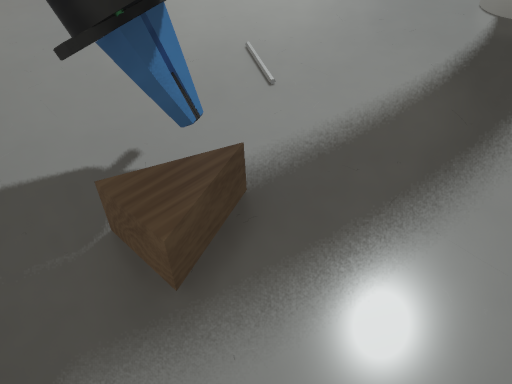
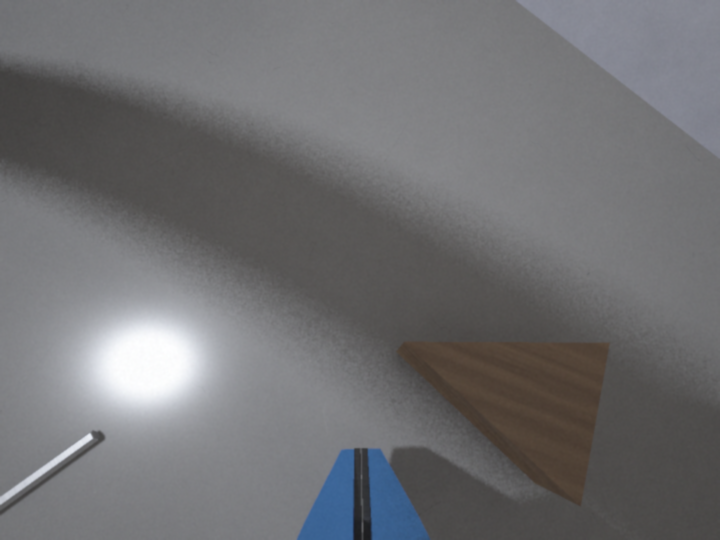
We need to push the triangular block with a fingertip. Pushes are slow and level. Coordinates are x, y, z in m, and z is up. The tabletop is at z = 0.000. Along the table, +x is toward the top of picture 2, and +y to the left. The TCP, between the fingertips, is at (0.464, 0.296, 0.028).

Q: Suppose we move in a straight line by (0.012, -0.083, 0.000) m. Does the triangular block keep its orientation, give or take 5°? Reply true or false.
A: false

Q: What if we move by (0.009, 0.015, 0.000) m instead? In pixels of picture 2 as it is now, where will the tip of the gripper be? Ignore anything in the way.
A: (320, 432)

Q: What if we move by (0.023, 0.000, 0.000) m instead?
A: (361, 389)

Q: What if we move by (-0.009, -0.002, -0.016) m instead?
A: (366, 480)

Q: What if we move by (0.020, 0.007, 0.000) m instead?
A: (342, 398)

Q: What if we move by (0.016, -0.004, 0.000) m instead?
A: (372, 409)

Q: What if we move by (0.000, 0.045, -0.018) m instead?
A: (247, 451)
